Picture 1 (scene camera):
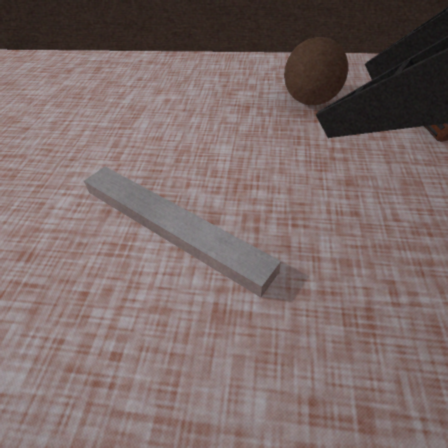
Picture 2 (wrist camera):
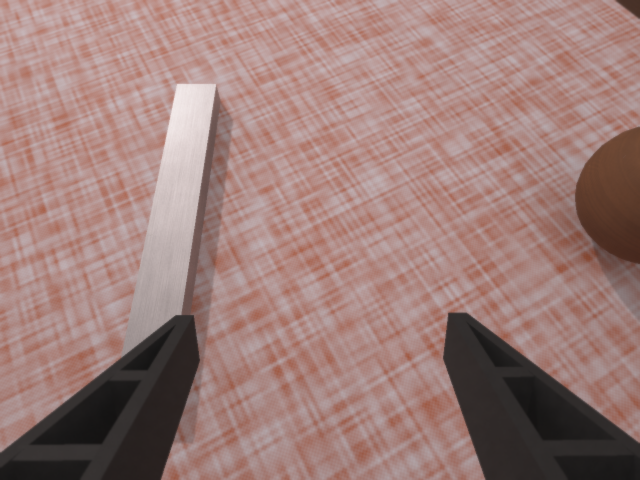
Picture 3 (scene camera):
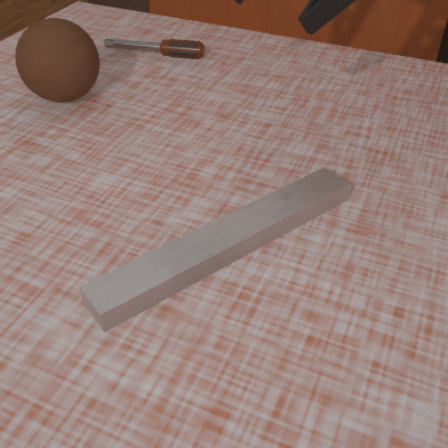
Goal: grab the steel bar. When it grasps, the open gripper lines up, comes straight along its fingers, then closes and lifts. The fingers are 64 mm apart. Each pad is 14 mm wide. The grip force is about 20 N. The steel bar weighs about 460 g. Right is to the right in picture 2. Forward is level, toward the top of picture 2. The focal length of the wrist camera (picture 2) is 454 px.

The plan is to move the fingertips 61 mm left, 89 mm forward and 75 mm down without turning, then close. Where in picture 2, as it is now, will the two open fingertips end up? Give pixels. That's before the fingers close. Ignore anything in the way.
(133, 201) and (262, 200)

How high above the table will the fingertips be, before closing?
25 mm

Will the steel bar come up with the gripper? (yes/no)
no

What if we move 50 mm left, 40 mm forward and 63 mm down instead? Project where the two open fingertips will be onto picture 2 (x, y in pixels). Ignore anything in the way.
(127, 284) and (279, 283)

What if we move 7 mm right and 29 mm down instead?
(243, 362) and (447, 360)

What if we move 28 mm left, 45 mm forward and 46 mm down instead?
(169, 256) and (332, 254)

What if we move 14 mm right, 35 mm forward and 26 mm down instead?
(269, 256) and (455, 254)

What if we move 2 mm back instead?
(196, 345) and (446, 343)

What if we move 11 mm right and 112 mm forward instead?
(265, 38) and (437, 36)

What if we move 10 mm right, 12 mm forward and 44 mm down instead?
(258, 336) and (438, 335)

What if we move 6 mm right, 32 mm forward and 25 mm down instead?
(245, 265) and (435, 263)
